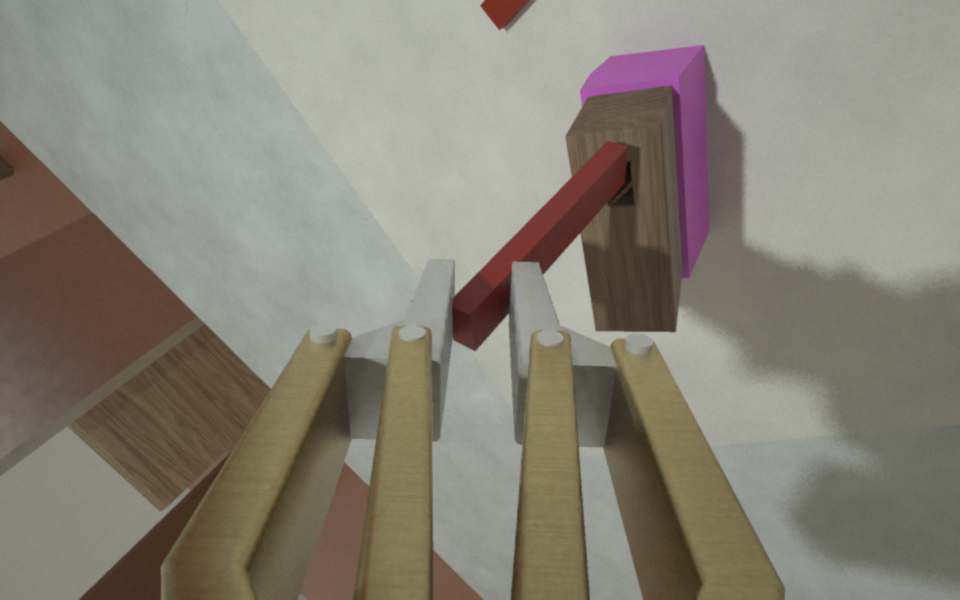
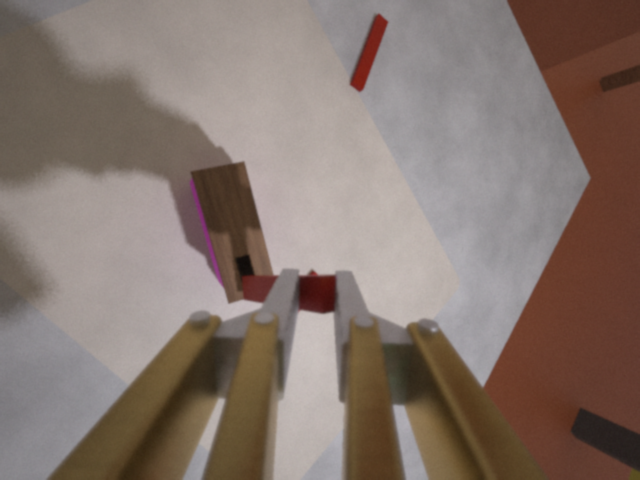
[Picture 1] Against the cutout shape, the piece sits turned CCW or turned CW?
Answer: CW

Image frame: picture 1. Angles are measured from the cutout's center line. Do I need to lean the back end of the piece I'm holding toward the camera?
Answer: Yes.

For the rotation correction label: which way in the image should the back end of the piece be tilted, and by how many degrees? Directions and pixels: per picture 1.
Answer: Right, 15.9°

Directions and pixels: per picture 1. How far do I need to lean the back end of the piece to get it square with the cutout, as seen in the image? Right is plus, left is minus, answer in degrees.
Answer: 15.9°

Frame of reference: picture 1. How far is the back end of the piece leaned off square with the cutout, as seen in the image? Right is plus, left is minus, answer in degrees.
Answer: -15.9°

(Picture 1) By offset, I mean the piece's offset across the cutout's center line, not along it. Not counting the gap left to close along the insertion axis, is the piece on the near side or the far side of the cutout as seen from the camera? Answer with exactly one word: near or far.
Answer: near
